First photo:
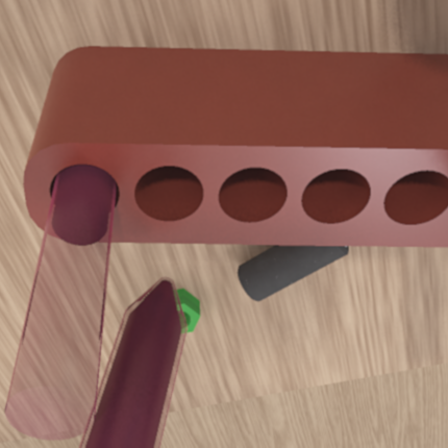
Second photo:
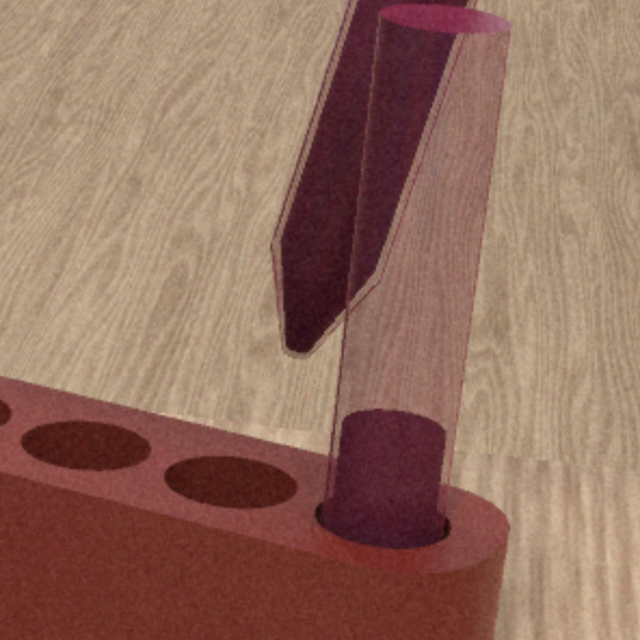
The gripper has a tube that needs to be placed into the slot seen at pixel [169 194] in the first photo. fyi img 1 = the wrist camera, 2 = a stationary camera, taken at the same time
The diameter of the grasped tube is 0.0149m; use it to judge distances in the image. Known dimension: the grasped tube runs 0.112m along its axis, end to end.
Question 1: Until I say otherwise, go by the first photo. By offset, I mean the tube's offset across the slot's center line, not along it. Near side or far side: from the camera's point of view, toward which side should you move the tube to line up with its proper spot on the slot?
Near side
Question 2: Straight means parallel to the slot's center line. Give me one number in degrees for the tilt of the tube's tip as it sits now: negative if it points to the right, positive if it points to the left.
-12°
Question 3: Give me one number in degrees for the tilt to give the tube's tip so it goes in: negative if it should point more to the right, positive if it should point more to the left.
+12°
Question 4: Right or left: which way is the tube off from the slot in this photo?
It's off to the left.
